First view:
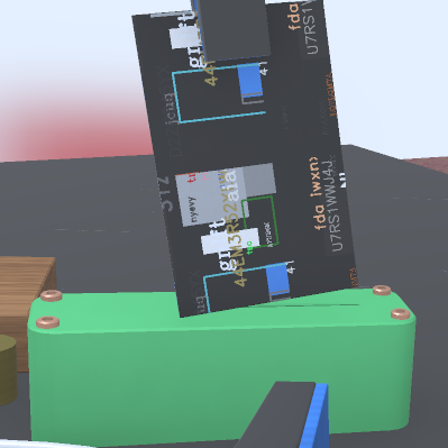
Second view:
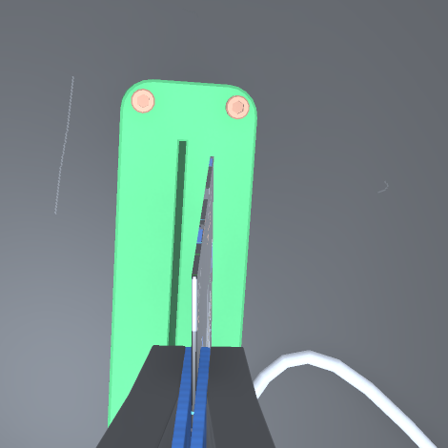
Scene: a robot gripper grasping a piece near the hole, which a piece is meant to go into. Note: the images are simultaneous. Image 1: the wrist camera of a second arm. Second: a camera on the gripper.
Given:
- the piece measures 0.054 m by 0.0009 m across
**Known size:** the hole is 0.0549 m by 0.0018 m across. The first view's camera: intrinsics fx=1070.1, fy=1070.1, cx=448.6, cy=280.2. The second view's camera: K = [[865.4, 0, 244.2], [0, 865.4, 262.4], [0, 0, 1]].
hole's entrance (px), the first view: x=273, y=305
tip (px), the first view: x=271, y=302
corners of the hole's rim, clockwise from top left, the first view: x=183, y=306, x=358, y=302, x=359, y=304, x=183, y=308
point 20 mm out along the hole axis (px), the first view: x=275, y=242
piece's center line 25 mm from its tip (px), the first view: x=259, y=219
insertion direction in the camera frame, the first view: [-0.08, 0.96, 0.28]
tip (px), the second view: x=210, y=258
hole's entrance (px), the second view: x=177, y=246
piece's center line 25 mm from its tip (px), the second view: x=207, y=293
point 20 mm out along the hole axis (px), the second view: x=182, y=261
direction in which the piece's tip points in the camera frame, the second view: [0.00, -0.33, 0.94]
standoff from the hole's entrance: 4 mm
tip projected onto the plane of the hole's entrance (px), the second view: x=209, y=255
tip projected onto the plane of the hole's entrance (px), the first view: x=270, y=314
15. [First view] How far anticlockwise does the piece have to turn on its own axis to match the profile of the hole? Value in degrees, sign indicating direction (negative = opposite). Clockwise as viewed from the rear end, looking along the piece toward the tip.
-3
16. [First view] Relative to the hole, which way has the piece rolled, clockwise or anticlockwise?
anticlockwise
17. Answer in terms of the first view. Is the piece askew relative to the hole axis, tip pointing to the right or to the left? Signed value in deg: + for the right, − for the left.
9
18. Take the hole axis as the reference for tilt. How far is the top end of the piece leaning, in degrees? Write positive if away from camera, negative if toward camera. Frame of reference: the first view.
+6°
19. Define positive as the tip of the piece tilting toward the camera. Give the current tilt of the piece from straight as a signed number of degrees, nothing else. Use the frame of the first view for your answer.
6
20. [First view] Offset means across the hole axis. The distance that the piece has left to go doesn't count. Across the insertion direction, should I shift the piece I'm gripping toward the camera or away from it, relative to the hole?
I should shift it away from the camera.
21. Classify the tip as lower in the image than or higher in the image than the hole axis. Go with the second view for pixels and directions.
lower
